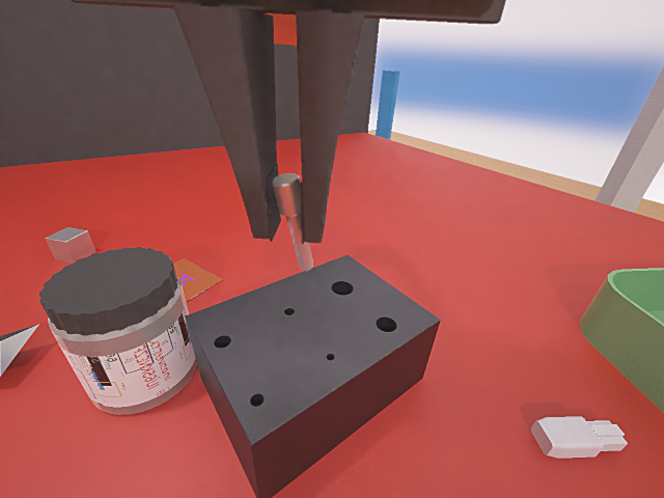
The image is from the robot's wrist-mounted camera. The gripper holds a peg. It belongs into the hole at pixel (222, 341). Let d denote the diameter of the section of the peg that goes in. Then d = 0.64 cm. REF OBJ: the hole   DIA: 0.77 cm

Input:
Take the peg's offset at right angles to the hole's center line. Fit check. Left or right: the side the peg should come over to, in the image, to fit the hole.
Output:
Left
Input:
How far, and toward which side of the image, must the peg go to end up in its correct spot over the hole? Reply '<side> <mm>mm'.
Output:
left 39.9mm
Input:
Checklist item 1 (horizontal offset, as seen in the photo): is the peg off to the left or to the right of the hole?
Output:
Right
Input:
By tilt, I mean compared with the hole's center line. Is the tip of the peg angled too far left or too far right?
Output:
Too far right
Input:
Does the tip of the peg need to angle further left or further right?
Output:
Further left
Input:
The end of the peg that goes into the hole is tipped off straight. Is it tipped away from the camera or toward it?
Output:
away
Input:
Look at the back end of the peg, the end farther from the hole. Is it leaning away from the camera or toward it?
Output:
Toward it
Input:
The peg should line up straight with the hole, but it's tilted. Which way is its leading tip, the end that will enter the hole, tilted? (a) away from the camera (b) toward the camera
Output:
a
